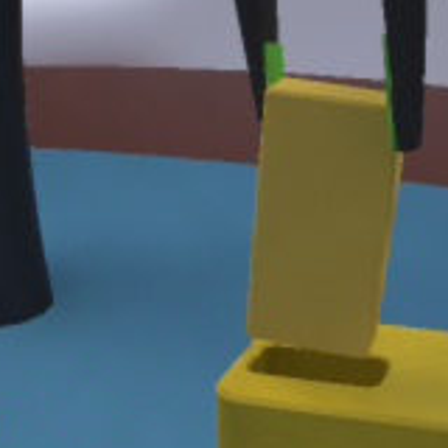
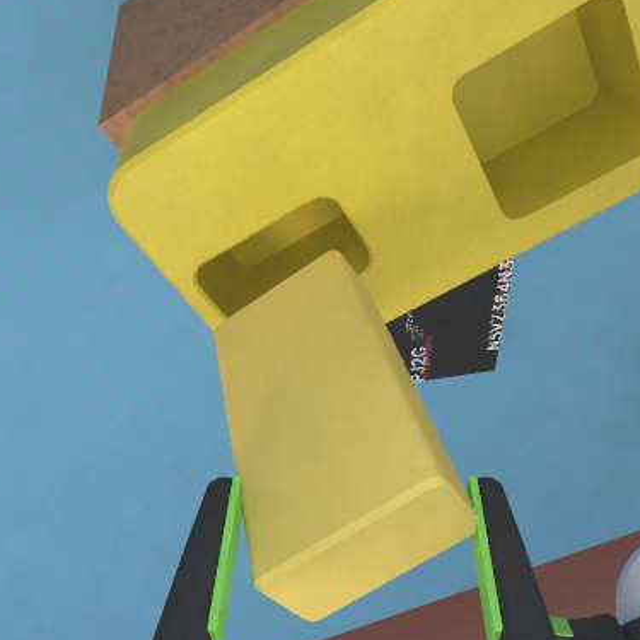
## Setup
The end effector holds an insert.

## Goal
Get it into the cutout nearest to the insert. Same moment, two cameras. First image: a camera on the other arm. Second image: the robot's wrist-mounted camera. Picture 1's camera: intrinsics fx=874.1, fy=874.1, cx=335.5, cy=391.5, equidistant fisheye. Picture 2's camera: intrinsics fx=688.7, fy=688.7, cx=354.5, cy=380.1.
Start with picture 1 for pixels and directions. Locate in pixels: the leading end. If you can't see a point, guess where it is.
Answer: (311, 335)

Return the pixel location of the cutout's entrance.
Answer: (319, 363)

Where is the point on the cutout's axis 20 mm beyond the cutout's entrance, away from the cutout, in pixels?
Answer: (321, 306)

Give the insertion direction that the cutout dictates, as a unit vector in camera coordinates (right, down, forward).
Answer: [-0.03, 0.90, 0.43]

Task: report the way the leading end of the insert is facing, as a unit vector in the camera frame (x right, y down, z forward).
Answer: [-0.11, 0.85, 0.52]

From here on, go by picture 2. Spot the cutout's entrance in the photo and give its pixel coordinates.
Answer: (283, 270)

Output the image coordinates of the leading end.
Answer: (292, 312)

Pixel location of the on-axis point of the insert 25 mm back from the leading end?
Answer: (311, 371)

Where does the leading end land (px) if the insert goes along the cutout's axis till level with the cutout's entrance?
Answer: (290, 288)

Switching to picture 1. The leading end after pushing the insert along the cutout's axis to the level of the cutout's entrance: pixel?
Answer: (310, 370)

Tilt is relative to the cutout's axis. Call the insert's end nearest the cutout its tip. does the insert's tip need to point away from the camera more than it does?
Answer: no

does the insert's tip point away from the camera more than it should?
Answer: yes

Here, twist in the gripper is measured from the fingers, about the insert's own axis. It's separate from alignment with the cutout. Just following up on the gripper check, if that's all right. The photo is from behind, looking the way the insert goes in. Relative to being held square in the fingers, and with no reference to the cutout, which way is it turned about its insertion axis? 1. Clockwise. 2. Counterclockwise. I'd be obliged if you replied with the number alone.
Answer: 2

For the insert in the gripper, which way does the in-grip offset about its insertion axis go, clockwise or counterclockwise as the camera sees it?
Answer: counterclockwise

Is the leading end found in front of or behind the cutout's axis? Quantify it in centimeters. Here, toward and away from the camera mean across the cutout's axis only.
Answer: 0.53 cm in front

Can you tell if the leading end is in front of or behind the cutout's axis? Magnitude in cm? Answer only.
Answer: 0.53 cm in front

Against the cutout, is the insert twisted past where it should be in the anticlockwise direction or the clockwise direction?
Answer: anticlockwise

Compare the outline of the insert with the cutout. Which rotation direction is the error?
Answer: Counterclockwise

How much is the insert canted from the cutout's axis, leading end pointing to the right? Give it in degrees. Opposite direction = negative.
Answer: -5

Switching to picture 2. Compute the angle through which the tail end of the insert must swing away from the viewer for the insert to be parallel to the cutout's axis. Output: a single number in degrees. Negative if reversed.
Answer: -1

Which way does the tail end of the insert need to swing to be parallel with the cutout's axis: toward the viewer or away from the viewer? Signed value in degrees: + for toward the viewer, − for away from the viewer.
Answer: 1
